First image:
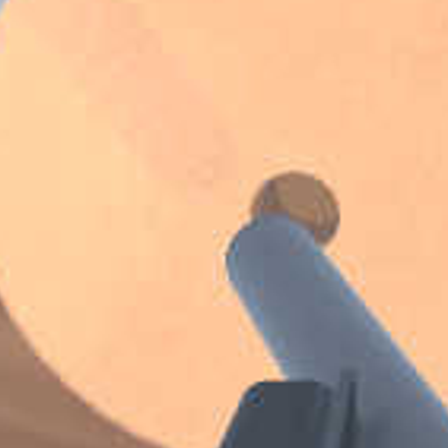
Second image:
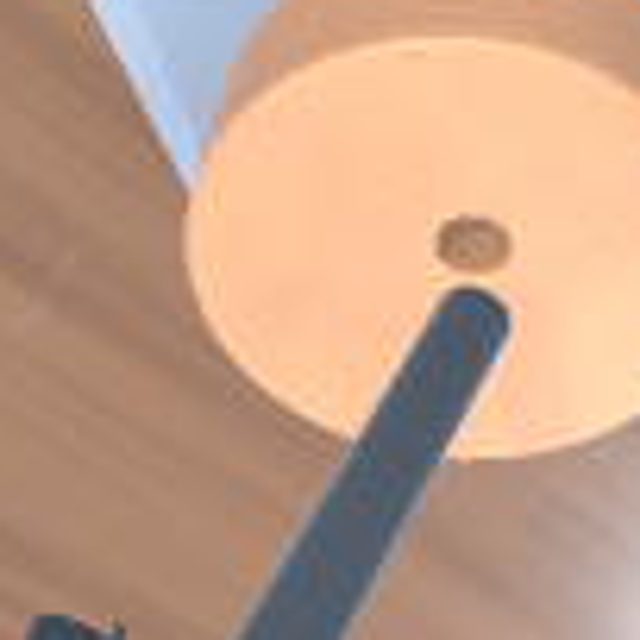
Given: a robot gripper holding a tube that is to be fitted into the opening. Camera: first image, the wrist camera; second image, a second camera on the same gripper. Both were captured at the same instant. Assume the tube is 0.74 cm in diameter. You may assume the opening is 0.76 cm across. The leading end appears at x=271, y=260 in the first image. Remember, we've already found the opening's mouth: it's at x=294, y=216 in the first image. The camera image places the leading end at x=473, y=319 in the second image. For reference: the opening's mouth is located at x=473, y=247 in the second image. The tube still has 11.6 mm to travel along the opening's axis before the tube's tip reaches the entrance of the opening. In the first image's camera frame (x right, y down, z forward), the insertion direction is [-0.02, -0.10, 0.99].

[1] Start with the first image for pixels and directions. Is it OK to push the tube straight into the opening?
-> Not yet. Swing the tube's rear end 16.3° to the left, pivoting on its leading end. Move the tube 1 mm toward the top of the picture. Then push it straight in.

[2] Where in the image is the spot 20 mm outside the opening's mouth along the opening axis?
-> x=259, y=267

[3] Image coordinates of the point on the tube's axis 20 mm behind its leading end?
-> x=311, y=320

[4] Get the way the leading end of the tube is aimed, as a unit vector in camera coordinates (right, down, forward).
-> [-0.30, -0.11, 0.95]

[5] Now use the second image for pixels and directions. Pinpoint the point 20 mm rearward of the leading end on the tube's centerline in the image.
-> x=402, y=443

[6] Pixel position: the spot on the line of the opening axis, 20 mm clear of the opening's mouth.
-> x=458, y=389

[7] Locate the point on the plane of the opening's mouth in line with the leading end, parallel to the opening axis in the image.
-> x=481, y=239

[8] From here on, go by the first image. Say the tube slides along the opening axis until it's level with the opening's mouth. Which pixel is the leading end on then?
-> x=291, y=231

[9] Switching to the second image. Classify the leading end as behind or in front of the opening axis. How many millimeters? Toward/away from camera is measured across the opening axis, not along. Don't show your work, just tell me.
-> 1 mm in front

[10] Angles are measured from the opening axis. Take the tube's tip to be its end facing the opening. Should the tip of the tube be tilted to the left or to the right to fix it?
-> The tip should be tilted to the left.

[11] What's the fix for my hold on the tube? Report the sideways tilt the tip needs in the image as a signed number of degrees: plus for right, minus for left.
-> -14.6°

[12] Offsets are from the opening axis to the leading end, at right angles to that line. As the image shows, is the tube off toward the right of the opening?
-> Yes

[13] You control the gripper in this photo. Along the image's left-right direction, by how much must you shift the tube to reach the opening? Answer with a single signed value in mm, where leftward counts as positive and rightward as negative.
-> +1 mm
